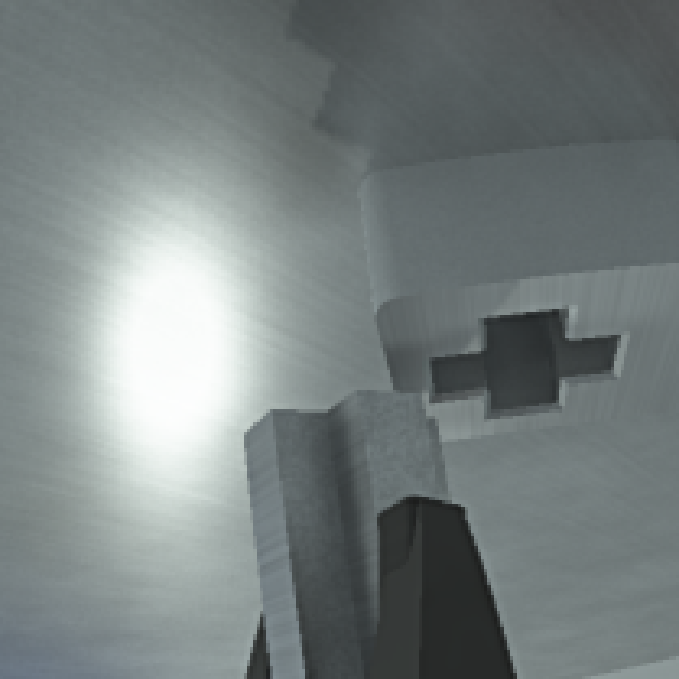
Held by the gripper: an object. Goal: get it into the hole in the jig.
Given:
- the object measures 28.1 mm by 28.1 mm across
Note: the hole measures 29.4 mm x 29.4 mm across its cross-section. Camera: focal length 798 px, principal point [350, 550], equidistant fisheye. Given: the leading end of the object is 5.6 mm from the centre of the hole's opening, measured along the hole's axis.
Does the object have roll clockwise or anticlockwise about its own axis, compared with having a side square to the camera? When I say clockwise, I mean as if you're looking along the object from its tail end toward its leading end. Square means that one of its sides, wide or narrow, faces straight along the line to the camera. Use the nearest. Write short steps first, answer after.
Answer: Across its leading end, its midline runs from [256, 422] to [417, 429]
Square to the camera, that would run from [250, 439] to [432, 413]
So it's rolled about 31° clockwise
Answer: Clockwise

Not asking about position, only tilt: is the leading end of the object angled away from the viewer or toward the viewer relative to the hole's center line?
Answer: Toward

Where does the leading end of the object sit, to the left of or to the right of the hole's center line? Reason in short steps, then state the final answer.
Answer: Leading end at [341, 425], hole at [526, 369]
Gap along the axis ≈ 5.6 mm
Pushed straight in, it lands at [338, 393]
Its miss has a component of 190.1 px to the left
Scale that way ≈ 6.5 px/mm
Offset = 190.1 / 6.5 = 29.2 mm
Answer: Left
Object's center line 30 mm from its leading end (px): [369, 622]
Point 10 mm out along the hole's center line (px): [538, 426]
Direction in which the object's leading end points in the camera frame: [-0.14, -0.98, 0.16]
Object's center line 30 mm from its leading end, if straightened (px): [358, 618]
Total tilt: 10°
